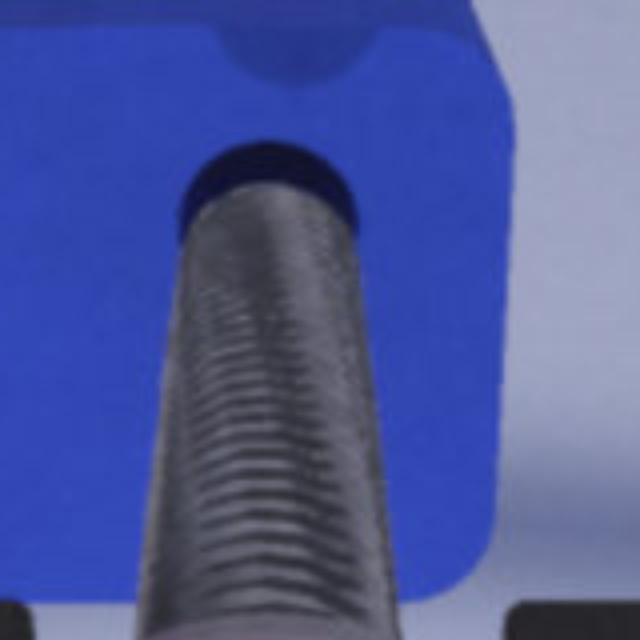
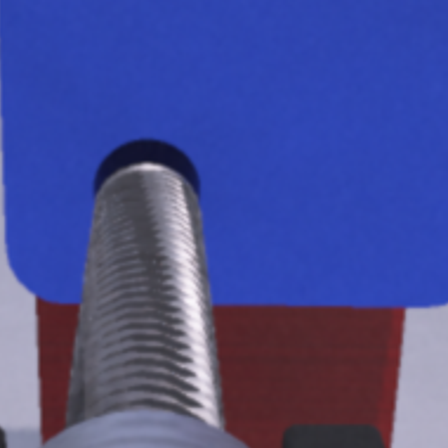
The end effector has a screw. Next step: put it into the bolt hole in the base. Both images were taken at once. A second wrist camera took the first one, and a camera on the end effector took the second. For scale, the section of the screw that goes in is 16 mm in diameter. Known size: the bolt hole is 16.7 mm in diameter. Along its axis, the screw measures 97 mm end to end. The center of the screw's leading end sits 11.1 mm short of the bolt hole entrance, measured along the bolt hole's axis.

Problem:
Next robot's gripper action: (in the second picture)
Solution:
It's lined up and straight, so slide it straight in.
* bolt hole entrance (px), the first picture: (268, 227)
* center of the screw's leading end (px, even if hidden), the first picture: (268, 266)
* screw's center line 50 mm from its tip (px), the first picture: (267, 513)
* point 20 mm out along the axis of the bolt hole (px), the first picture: (267, 301)
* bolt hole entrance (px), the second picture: (146, 190)
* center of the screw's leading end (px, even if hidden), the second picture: (146, 213)
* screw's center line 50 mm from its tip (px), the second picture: (145, 356)
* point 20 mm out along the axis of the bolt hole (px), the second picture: (146, 233)
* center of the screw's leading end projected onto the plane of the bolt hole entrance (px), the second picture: (146, 190)
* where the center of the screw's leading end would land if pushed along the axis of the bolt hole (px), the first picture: (268, 227)
